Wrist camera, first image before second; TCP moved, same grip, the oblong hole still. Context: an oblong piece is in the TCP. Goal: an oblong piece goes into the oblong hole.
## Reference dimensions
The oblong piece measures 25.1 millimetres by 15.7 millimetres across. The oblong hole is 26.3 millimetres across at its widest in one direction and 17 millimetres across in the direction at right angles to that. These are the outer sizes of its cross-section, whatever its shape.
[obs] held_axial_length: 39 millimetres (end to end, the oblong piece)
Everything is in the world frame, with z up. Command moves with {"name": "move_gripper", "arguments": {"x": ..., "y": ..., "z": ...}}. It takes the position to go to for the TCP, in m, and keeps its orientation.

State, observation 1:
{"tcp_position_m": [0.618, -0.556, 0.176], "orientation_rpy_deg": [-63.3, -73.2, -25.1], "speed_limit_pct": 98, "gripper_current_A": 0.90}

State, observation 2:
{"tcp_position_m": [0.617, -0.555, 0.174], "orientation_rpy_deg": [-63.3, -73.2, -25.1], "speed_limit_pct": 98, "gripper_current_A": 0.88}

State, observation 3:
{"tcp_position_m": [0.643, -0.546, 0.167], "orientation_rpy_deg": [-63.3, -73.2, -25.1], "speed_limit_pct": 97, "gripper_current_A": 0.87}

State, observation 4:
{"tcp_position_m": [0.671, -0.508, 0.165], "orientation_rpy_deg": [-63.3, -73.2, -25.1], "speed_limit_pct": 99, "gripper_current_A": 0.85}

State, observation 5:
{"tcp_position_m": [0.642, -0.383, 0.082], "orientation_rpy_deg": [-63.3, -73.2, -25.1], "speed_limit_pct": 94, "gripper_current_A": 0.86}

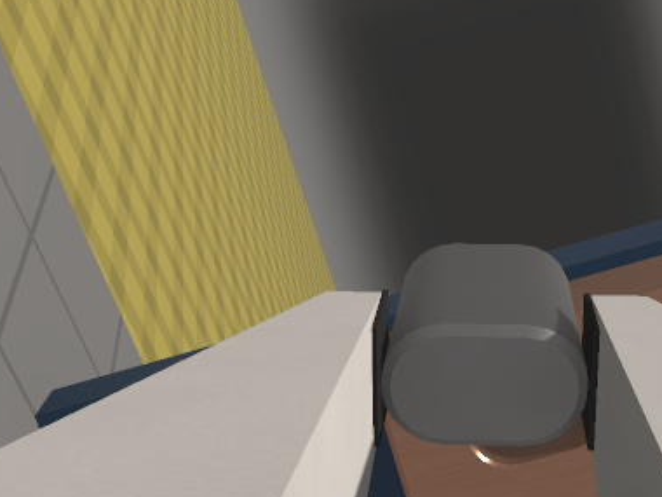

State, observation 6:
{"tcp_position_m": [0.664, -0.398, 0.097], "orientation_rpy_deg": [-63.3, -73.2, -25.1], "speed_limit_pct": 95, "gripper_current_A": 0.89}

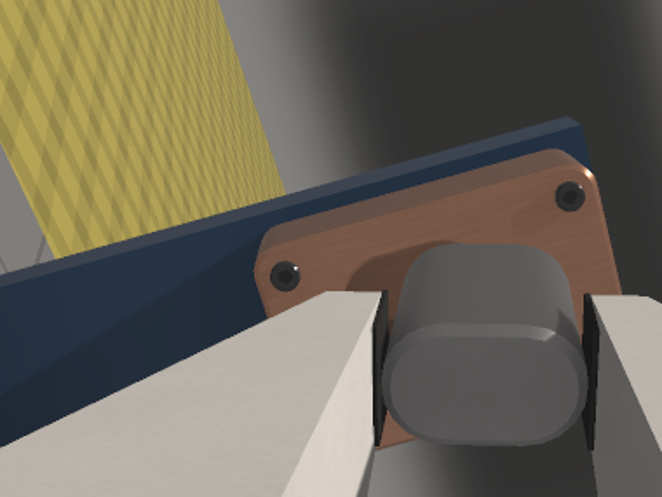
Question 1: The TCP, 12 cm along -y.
{"name": "move_gripper", "arguments": {"x": 0.664, "y": -0.518, "z": 0.097}}
